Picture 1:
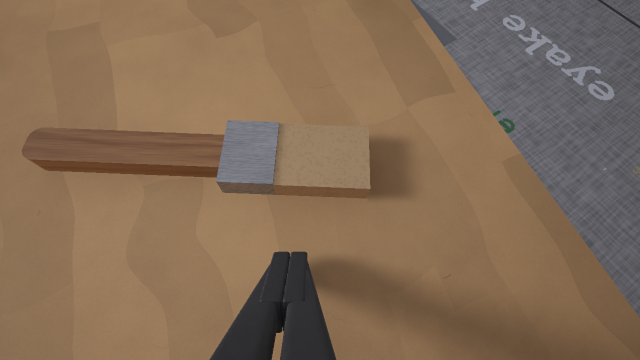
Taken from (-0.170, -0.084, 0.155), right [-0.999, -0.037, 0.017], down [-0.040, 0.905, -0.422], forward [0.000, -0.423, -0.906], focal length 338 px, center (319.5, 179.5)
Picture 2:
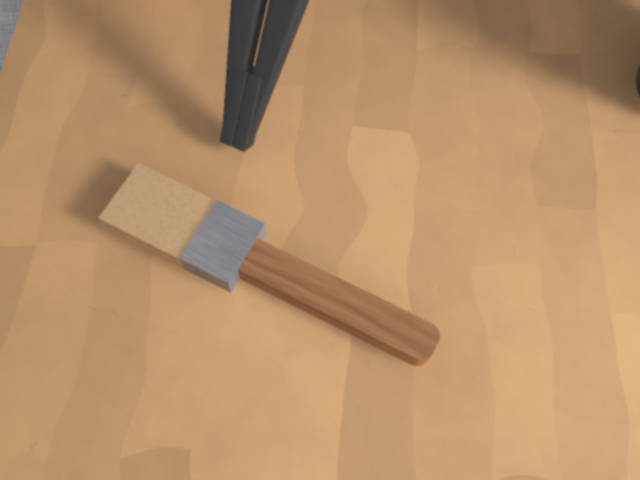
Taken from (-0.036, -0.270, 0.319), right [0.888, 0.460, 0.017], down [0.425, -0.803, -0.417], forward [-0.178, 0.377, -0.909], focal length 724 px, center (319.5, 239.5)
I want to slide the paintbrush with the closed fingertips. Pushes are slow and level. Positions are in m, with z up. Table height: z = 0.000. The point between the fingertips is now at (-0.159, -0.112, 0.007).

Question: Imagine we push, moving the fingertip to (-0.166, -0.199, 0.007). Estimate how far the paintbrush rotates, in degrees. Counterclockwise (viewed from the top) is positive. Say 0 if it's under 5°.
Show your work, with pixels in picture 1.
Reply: The push goes from (290, 264) to (315, 102).
In picture 1, it goes mostly up.
The center of mass is at (222, 156).
The push's line passes right of the center of mass.
Pushing up, right of the center of mass, turns it counterclockwise.
Answer: 34
